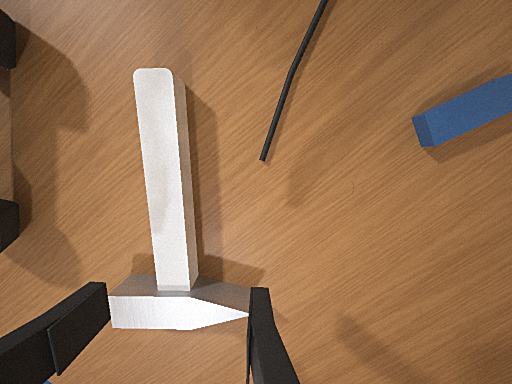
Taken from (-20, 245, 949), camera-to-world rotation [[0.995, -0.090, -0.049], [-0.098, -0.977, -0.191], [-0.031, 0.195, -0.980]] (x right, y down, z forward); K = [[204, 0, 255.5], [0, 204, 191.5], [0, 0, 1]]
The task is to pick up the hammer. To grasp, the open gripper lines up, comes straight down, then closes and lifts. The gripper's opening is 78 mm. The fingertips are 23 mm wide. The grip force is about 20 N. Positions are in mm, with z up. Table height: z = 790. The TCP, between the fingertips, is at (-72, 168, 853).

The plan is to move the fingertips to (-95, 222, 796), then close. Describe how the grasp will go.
It swings in the fingers, since they grip too far from its center of mass.

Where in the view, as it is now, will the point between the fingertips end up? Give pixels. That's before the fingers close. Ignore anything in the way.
(168, 190)

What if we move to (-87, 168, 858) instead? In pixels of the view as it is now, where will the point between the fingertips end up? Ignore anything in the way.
(148, 312)

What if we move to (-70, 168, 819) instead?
(201, 267)

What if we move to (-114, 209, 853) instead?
(87, 239)
